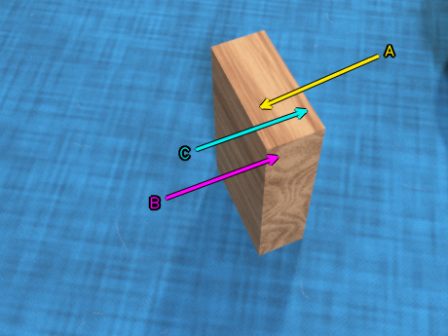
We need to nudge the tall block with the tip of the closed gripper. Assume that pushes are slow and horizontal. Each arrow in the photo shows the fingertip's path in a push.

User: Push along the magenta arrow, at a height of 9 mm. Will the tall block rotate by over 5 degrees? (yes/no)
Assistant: yes
